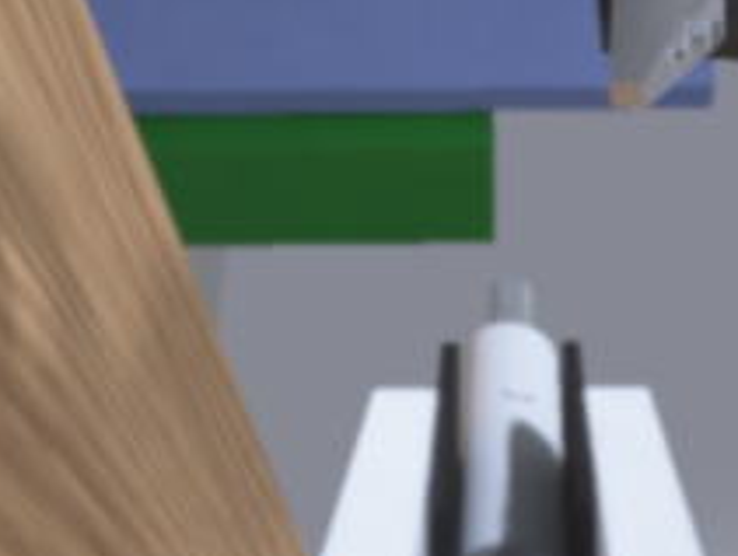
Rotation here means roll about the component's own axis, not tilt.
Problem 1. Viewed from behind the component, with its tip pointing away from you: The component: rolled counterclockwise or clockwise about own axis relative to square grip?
clockwise
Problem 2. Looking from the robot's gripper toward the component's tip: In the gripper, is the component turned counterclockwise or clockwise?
clockwise
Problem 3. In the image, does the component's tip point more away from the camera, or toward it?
away
